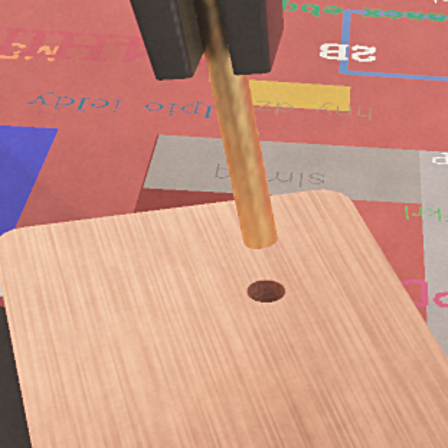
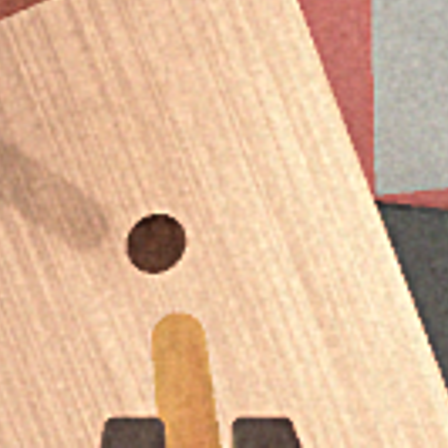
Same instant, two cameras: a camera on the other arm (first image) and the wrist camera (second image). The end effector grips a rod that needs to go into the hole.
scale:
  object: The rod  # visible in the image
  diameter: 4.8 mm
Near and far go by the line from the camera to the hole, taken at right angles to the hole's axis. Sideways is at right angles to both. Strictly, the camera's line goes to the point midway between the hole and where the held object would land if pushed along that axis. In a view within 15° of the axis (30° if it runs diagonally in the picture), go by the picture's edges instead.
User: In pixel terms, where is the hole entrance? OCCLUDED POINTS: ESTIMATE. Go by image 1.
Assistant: [266, 291]

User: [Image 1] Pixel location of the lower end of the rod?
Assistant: [260, 240]

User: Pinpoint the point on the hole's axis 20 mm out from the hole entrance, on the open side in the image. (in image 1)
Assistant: [261, 170]

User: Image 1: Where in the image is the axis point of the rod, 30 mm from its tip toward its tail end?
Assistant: [217, 19]

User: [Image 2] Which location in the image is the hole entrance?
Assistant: [156, 243]

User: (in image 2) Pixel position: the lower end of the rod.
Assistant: [178, 339]

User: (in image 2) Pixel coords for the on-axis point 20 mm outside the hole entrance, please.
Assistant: [202, 360]

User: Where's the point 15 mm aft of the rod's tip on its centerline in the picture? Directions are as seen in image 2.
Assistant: [188, 431]

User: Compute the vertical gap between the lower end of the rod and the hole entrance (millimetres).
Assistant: 11.0 mm

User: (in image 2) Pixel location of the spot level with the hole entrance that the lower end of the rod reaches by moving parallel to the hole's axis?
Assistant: [154, 277]

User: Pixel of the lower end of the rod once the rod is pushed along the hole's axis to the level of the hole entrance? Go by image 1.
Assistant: [263, 303]

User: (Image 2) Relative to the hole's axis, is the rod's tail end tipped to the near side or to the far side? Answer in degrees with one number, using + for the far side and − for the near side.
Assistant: -6

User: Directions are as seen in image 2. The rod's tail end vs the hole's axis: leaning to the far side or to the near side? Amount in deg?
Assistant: near side, 6°

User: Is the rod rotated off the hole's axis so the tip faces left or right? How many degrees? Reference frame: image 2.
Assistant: right, 7°

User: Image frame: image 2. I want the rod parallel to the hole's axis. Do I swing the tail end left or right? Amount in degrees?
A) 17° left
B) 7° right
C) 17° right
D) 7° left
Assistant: B

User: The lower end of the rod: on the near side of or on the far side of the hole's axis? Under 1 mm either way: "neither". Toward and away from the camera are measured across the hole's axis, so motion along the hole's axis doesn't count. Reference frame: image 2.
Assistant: far side

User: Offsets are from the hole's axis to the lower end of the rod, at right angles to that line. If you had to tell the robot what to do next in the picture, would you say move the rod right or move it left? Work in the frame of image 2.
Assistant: I'd say move it right.

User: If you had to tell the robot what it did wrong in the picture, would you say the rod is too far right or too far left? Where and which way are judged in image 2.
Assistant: I'd say it's too far left.
